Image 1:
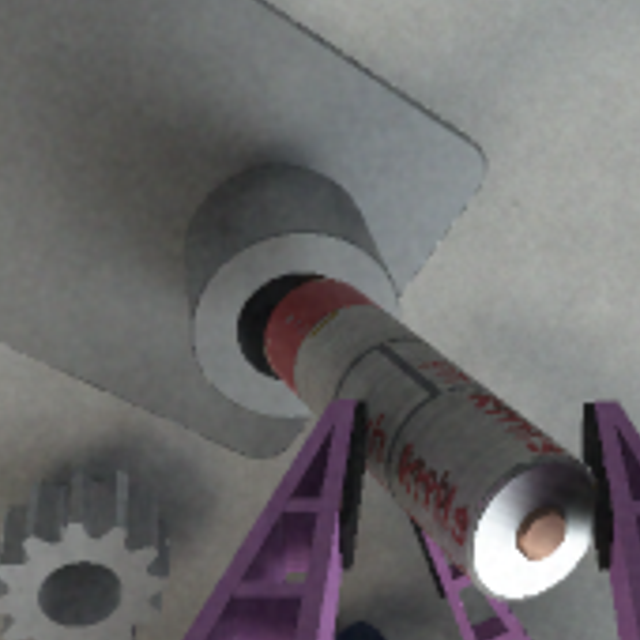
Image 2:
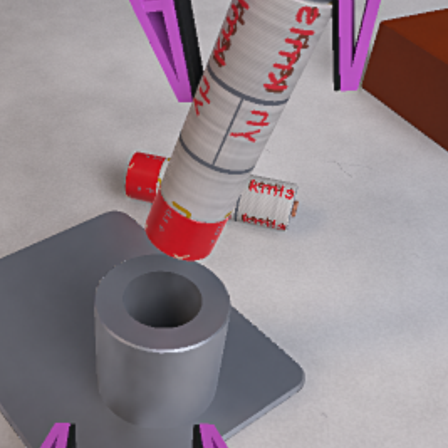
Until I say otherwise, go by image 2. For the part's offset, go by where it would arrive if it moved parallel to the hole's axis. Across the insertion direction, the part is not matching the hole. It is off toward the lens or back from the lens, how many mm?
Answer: Back from the lens, 5.2 mm.
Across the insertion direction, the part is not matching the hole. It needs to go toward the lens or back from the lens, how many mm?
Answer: Toward the lens, 5.2 mm.
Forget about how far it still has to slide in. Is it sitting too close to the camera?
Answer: No
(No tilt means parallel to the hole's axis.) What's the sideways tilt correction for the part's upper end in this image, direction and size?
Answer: Left, 15°
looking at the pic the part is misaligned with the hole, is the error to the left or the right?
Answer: to the right
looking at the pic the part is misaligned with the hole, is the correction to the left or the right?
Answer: to the left
